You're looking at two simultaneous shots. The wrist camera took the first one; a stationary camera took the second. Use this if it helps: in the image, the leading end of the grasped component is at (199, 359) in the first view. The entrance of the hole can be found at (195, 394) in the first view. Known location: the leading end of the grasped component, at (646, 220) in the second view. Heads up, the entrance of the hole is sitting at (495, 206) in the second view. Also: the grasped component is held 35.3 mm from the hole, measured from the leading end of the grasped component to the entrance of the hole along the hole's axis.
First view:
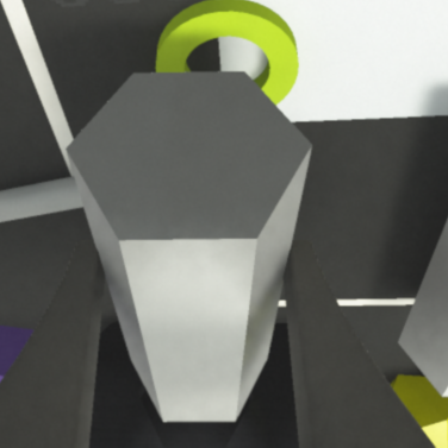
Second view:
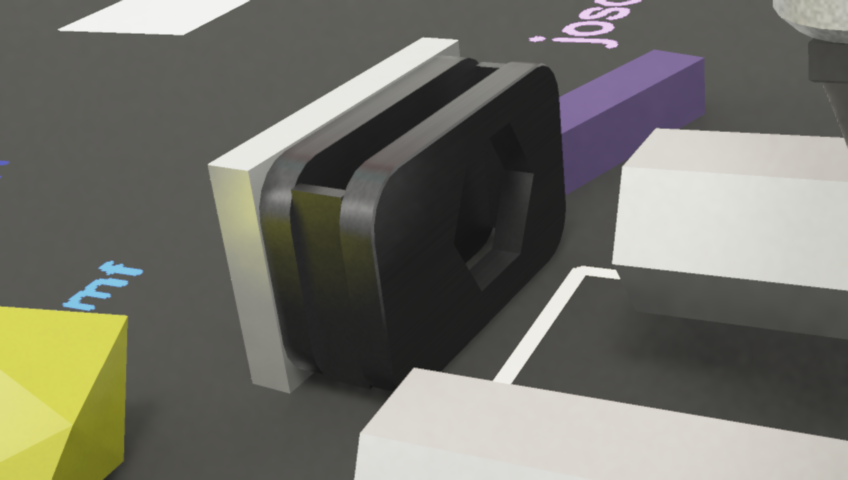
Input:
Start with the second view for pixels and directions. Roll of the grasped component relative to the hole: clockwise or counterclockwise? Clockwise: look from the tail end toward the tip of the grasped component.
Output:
Counterclockwise
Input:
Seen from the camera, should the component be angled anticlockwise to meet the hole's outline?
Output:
No
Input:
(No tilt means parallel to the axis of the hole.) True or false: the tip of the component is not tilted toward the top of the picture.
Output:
True
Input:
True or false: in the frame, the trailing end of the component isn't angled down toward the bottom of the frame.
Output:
True
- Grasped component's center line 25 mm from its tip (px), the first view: (197, 323)
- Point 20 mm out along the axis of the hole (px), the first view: (195, 371)
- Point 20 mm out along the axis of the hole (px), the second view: (579, 219)
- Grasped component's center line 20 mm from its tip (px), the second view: (744, 229)
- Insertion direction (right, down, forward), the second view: [-0.85, -0.15, 0.50]
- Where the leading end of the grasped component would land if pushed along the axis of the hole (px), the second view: (492, 197)
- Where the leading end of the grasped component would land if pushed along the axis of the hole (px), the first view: (198, 402)
